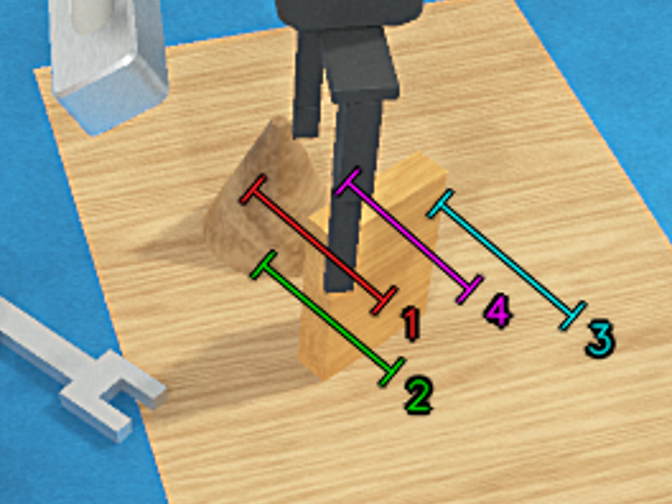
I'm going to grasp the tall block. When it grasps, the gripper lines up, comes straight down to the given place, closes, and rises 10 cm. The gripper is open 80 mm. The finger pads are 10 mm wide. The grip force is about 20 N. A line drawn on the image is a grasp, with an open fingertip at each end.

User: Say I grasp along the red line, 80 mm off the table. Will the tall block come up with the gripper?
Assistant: Yes.
